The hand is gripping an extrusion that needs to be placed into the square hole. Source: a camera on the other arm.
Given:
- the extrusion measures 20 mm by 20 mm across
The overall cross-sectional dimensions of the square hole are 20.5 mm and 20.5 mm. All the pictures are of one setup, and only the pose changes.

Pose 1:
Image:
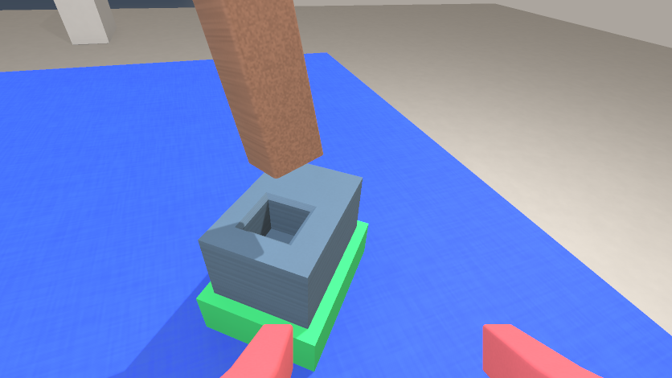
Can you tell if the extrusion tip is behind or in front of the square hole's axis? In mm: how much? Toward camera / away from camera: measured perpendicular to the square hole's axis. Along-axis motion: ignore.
2.6 mm in front
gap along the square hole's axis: 29.4 mm

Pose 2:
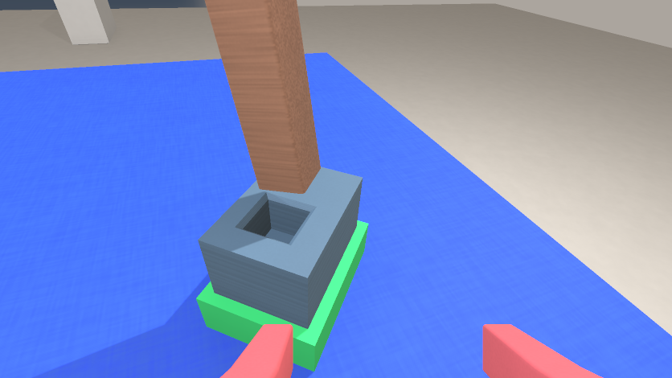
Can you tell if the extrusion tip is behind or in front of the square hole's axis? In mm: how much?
8.9 mm behind
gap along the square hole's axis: 12.9 mm

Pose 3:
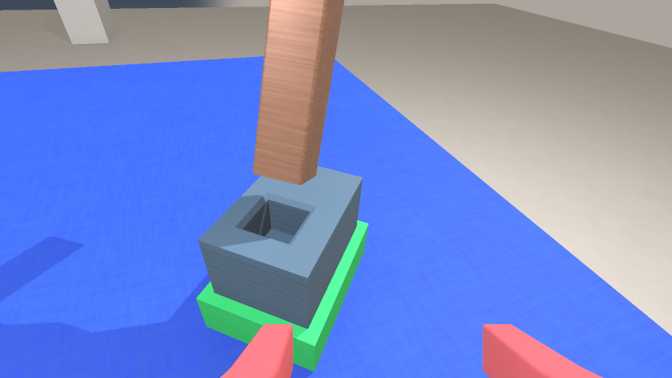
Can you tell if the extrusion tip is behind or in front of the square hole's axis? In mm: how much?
7.5 mm behind
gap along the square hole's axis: 15.5 mm

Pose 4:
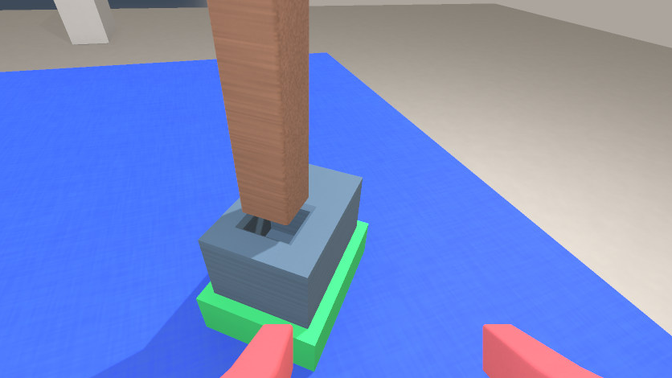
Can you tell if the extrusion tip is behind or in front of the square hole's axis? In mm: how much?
0.1 mm in front
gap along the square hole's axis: 7.2 mm
